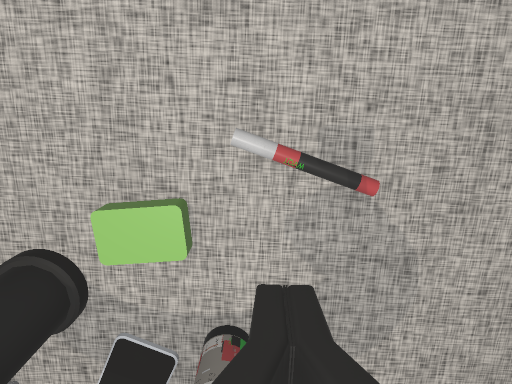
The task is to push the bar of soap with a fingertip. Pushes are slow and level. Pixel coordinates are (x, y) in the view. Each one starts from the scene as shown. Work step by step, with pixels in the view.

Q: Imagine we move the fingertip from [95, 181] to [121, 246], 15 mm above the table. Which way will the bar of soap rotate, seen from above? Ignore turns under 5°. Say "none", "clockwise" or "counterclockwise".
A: Center of mass: [144, 231]
Looking along the push, its line passes 25 mm right of the center of mass.
Pushing on the right turns it counterclockwise.
Answer: counterclockwise

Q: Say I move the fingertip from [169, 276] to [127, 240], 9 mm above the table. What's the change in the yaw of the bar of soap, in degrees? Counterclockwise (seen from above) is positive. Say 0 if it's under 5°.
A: Center of mass: [144, 231]
Looking along the push, its line passes 21 mm left of the center of mass.
Pushing on the left turns it clockwise.
Answer: -18

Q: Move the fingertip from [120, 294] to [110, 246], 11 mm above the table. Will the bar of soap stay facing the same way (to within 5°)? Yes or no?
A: Center of mass: [144, 231]
Looking along the push, its line passes 35 mm left of the center of mass.
Pushing on the left turns it clockwise.
Answer: No

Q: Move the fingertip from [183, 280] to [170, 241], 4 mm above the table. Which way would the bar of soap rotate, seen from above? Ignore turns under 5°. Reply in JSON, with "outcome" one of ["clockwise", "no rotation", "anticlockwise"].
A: Center of mass: [144, 231]
Looking along the push, its line passes 18 mm right of the center of mass.
Pushing on the right turns it counterclockwise.
Answer: {"outcome": "anticlockwise"}

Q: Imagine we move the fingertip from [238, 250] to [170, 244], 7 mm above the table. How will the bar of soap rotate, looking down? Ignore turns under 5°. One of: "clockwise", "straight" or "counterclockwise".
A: Center of mass: [144, 231]
Looking along the push, its line passes 14 mm left of the center of mass.
Pushing on the left turns it clockwise.
Answer: clockwise

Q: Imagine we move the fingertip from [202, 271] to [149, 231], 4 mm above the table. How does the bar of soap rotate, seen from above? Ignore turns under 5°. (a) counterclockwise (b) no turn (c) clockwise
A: Center of mass: [144, 231]
Looking along the push, its line passes 1 mm left of the center of mass.
The fingertip meets that side 45° from head-on, so it slides along it, and the force ends up right of the center of mass.
That turns it counterclockwise.
Answer: a
